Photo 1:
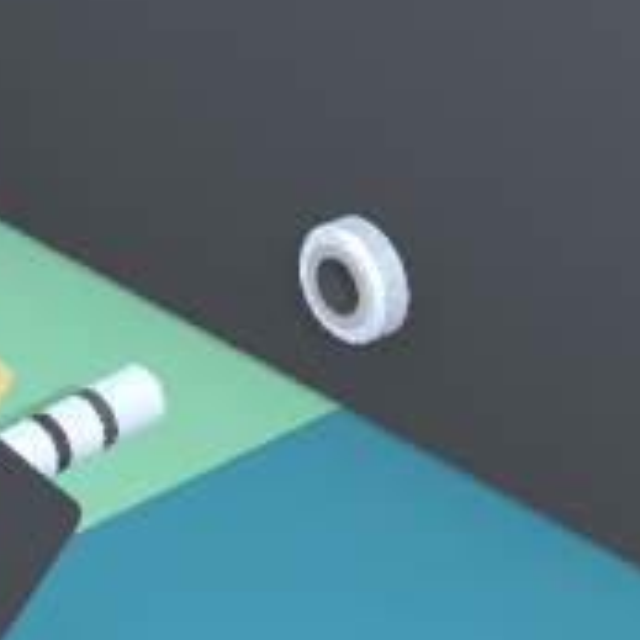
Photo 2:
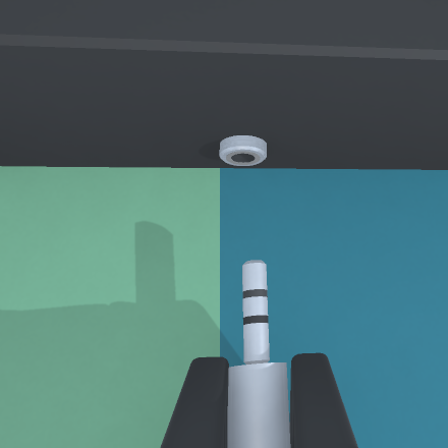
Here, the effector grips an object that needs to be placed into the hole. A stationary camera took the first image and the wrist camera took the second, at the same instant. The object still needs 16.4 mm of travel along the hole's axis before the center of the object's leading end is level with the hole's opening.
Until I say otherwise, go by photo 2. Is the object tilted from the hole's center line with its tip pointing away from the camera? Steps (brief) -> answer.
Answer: If it were straight, the object would be seen about 76° from end-on
It's seen about 79° from end-on
Its tail end leans 79 - 76 = 3° away from the camera, so its tip points towards the camera
Answer: No
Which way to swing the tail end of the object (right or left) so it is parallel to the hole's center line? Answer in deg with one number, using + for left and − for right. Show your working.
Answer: Tip at (254, 261)
20 mm back along its center line: (258, 414)
If it were straight, that would be at (251, 415)
The difference has a component of 7.0 px right
At about 7.63 px/mm, that's 7.0 / 7.63 = 0.9 mm
Its tail end leans asin(0.9 / 20) = 3° that way, so its tip points left
Answer: 3
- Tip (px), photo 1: (150, 389)
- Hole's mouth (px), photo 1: (337, 286)
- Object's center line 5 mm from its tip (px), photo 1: (86, 423)
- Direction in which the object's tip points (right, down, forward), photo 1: [0.78, -0.32, 0.54]
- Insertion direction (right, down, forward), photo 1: [0.81, -0.26, 0.52]
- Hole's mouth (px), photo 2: (243, 157)
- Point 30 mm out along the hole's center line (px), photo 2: (237, 362)
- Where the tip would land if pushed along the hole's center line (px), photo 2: (256, 158)
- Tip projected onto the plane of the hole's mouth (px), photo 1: (361, 301)
